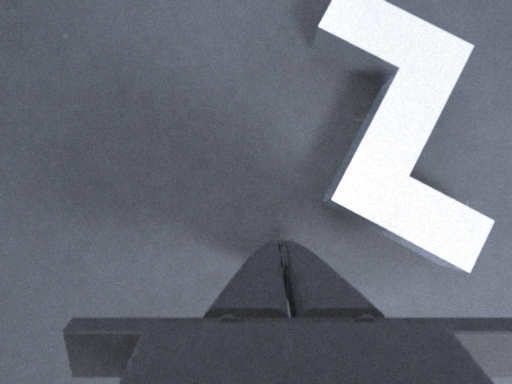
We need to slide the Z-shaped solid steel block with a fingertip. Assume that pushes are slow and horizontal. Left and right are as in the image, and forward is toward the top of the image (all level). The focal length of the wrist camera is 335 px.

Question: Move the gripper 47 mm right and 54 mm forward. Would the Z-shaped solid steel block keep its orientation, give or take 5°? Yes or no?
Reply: Yes
